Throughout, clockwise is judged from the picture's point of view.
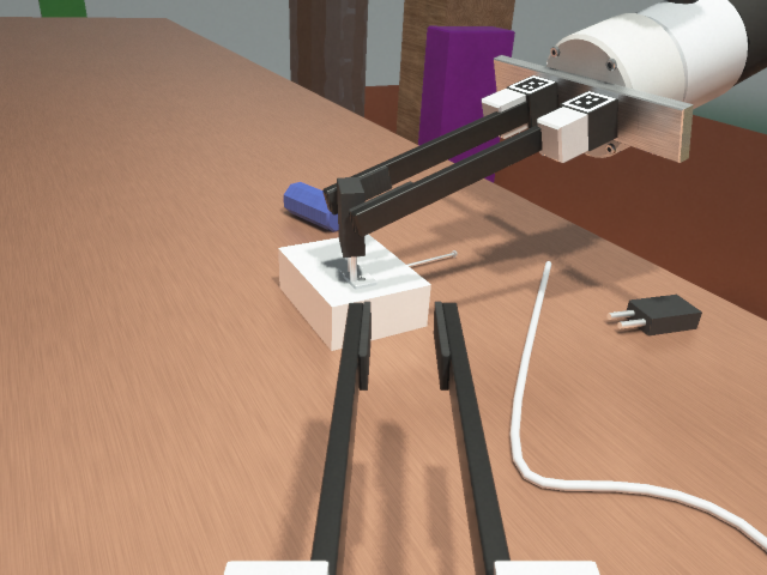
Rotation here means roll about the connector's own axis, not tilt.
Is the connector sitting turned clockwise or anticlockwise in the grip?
clockwise

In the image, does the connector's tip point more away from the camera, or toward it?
away

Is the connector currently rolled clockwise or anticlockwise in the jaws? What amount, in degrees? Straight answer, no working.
clockwise, 20 deg
